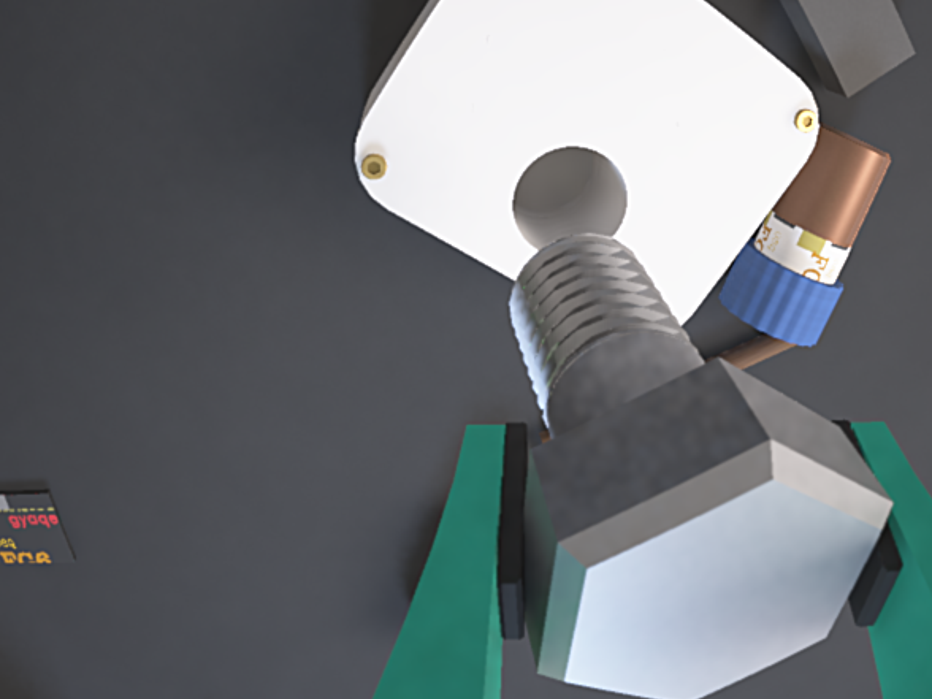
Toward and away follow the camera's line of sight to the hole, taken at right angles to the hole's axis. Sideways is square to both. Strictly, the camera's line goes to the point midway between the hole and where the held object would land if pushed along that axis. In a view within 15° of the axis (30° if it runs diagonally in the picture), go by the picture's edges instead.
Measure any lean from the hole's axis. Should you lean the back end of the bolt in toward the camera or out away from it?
toward

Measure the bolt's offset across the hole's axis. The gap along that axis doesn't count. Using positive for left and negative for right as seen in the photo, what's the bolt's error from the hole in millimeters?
+6.2 mm

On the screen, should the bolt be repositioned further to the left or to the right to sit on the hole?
It should be repositioned further to the right.
